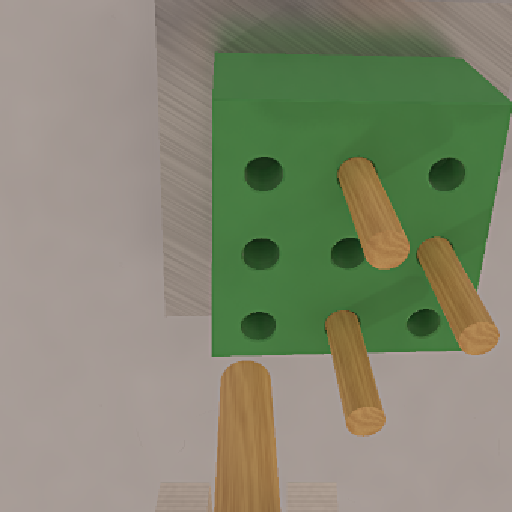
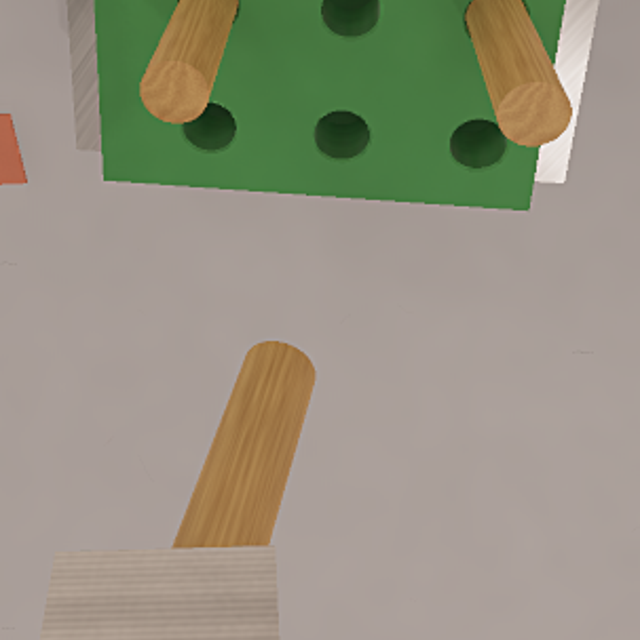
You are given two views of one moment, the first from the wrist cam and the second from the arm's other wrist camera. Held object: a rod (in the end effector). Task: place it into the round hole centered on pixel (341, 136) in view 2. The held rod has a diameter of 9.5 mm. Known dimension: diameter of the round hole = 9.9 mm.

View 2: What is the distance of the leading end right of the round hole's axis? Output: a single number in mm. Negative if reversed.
-7
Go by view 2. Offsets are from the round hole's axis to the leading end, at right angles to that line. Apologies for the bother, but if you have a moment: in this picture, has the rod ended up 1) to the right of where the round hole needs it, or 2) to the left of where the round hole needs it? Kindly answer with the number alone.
2
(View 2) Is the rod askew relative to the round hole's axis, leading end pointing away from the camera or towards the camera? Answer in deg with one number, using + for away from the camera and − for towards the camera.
-1
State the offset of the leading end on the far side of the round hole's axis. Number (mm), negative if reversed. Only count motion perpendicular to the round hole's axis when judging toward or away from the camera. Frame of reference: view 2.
+6
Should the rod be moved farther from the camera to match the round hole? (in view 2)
No
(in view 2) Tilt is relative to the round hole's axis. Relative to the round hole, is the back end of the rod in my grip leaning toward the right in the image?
No
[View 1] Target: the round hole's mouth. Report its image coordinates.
(261,255)
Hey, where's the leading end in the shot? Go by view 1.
(245,382)
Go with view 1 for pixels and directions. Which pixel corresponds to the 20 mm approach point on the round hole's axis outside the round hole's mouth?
(265,301)
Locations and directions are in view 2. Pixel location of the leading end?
(279,370)
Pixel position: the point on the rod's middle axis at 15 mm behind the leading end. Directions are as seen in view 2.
(249,459)
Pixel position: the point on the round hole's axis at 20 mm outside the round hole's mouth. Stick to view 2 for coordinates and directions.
(340,195)
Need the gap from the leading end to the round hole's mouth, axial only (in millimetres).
54
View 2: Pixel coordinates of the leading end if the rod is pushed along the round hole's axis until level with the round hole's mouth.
(299,161)
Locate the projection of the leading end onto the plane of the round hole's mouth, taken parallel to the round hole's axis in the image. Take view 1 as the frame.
(240,231)
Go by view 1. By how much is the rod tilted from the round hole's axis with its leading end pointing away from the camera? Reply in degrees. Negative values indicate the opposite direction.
+9
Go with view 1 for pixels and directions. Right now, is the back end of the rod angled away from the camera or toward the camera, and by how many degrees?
Toward the camera, 9 degrees
